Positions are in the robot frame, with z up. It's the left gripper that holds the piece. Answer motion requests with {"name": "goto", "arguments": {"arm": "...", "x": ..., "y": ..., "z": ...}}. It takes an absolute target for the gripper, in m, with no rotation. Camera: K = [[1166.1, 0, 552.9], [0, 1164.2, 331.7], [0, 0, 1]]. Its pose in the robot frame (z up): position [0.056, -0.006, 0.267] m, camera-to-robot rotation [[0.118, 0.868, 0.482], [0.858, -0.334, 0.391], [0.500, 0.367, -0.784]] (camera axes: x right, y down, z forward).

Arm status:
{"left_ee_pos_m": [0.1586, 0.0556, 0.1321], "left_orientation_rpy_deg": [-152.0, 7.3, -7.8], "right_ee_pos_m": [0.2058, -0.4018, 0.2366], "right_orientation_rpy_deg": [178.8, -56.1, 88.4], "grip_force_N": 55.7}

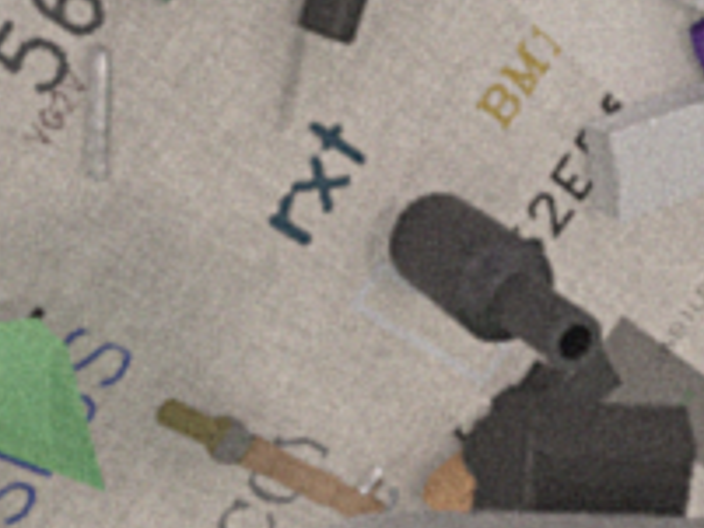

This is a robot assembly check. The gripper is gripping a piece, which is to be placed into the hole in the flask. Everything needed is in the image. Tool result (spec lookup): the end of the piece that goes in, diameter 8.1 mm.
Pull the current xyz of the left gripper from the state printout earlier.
[0.1586, 0.0556, 0.1321]
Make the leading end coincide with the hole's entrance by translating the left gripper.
{"name": "goto", "arguments": {"arm": "left", "x": 0.1849, "y": 0.0994, "z": 0.1029}}
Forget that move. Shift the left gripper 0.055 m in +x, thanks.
{"name": "goto", "arguments": {"arm": "left", "x": 0.2136, "y": 0.0556, "z": 0.1321}}
